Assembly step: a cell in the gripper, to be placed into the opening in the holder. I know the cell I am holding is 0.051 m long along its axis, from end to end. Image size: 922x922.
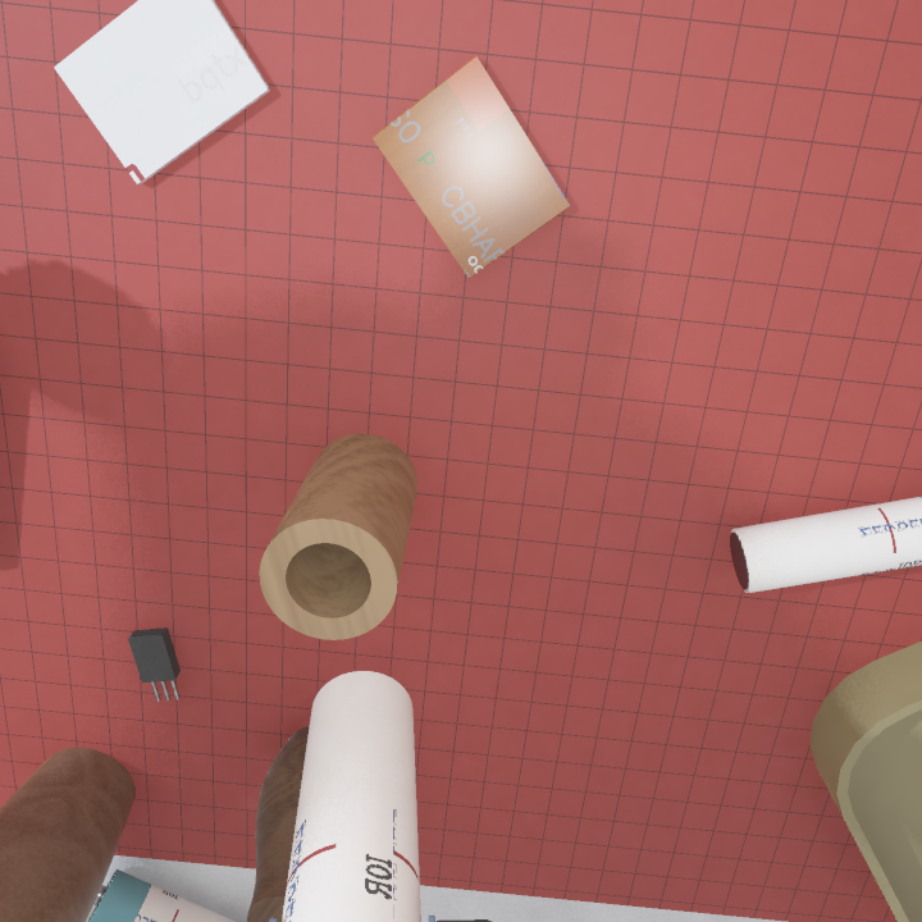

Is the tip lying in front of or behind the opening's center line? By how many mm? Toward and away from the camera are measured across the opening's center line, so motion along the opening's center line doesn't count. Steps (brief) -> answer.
Tip at [362, 711], opening at [328, 581]
Gap along the axis ≈ 28.2 mm
Pushed straight in, it lands at [386, 605]
Its miss has a component of 7.7 px away from the viewer
Scale that way ≈ 4.93 px/mm
Offset = 7.7 / 4.93 = 1.6 mm
Answer: 1.6 mm behind
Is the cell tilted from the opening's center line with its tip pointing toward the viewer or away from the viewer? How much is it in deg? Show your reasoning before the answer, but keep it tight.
If it were straight, the cell would be seen about 40° from end-on
It's seen about 39° from end-on
Its tail end leans 40 - 39 = 1° toward the viewer, so its tip points away from the viewer
Answer: 1 degree away
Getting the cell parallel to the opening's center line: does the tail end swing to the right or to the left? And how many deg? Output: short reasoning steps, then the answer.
Tip at [362, 711]
30 mm back along its center line: [353, 894]
If it were straight, that would be at [321, 895]
The difference has a component of 30.0 px to the right
At about 9.29 px/mm, that's 30.0 / 9.29 = 3.2 mm
Its tail end leans asin(3.2 / 30) = 6° that way, so its tip points to the left
Answer: 6 degrees left
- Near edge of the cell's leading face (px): [375, 670]
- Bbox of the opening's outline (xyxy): [285, 543, 370, 618]
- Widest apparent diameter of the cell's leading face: 101 px
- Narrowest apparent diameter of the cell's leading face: 81 px
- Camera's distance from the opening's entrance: 14.1 cm
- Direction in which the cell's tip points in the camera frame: [-0.08, -0.36, 0.93]
